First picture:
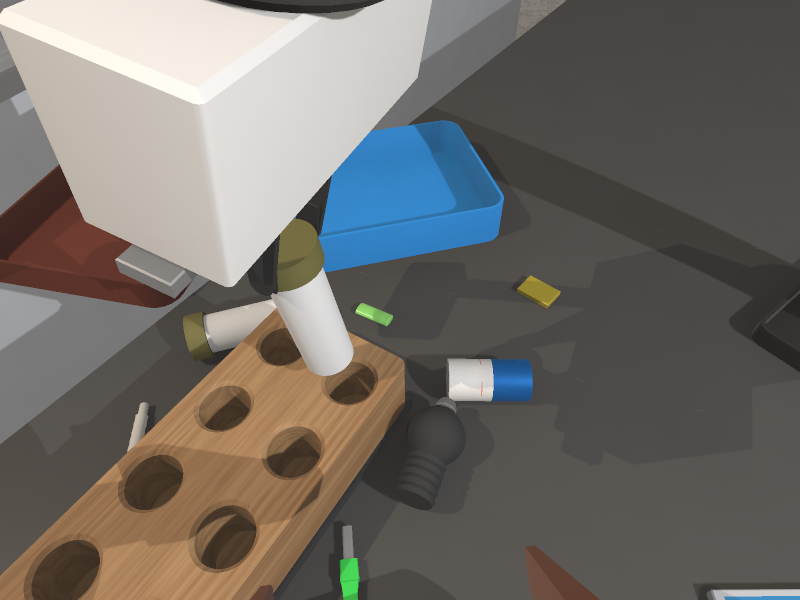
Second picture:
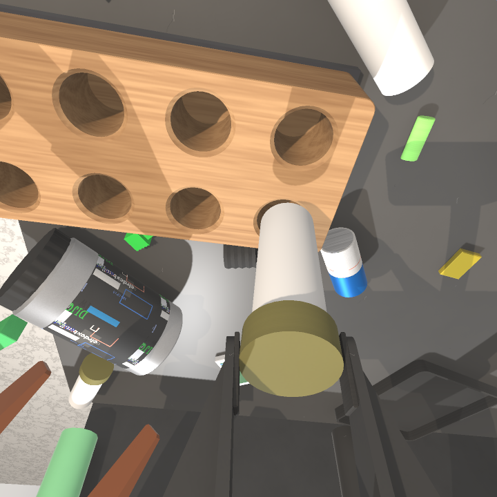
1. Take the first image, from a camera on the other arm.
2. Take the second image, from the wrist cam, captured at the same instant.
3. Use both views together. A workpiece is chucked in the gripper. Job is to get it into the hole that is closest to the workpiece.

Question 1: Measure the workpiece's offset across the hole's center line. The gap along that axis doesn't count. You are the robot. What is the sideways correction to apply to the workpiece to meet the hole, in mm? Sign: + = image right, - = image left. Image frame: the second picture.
-2 mm

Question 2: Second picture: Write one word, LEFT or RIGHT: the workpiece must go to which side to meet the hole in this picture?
LEFT

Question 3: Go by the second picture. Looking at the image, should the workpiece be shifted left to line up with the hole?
Yes

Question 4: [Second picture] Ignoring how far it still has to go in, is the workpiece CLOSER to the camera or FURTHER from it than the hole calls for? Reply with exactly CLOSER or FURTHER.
CLOSER

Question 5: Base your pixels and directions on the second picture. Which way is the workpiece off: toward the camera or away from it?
Toward the camera, 10 mm.

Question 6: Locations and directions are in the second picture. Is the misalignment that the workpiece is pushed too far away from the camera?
No

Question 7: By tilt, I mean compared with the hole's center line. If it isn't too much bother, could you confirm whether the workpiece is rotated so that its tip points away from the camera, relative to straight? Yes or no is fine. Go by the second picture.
Yes

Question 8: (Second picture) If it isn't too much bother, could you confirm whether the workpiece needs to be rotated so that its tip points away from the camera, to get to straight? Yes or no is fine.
No

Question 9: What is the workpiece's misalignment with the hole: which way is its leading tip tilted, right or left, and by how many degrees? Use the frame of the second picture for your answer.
Right, 3 degrees
